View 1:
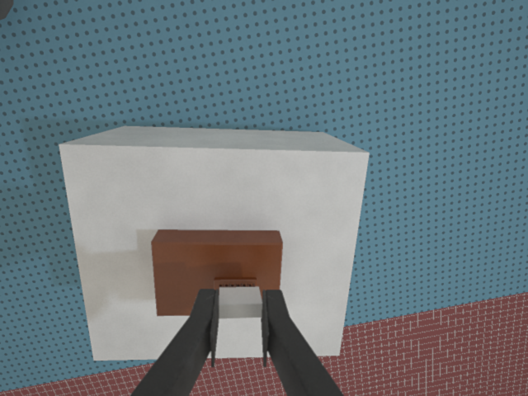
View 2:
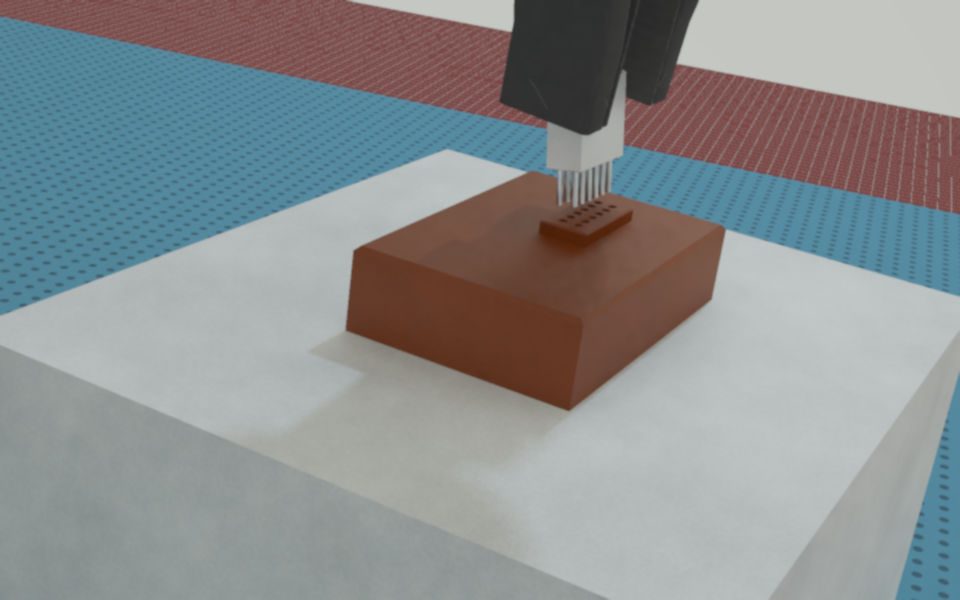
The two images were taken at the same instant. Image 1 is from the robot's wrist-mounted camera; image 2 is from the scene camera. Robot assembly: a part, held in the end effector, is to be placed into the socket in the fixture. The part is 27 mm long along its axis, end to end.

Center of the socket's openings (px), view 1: (235, 288)
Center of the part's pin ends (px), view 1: (238, 287)
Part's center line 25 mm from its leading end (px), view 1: (240, 309)
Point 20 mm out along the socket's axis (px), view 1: (235, 310)
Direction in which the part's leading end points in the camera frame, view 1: [-0.10, -0.17, 0.98]
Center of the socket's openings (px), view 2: (588, 213)
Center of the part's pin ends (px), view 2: (584, 197)
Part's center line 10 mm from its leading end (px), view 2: (585, 152)
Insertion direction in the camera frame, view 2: [-0.13, 0.92, 0.38]
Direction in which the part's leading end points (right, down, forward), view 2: [-0.01, 0.96, 0.29]
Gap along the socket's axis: 2 mm
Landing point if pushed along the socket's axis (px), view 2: (582, 208)
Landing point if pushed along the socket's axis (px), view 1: (238, 284)

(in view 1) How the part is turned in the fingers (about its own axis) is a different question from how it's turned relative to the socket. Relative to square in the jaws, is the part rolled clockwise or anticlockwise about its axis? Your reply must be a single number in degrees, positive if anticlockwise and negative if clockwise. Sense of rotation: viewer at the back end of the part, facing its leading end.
0

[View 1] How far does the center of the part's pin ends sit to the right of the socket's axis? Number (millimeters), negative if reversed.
2

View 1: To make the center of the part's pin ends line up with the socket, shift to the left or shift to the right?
Left

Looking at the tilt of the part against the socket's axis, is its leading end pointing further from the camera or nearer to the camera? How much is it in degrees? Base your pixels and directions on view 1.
Further, 8°

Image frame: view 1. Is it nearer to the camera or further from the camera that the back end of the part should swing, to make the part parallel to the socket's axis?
Further

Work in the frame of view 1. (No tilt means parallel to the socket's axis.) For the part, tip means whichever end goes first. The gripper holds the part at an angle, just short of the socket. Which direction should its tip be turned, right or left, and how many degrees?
Right, 2 degrees

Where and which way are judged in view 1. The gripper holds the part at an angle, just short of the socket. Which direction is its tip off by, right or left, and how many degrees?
Left, 2 degrees

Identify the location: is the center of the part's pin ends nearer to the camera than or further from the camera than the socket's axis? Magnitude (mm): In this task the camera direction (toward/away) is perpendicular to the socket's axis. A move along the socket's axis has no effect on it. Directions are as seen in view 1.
Nearer, 2 mm

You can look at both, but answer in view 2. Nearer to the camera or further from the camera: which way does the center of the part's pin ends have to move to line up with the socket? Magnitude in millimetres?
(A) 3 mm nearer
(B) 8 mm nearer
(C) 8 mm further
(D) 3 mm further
A

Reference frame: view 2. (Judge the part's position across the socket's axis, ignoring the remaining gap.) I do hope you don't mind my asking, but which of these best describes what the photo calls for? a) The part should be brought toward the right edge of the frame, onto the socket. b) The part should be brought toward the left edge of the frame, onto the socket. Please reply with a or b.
a

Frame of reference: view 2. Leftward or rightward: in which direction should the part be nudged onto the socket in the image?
Rightward
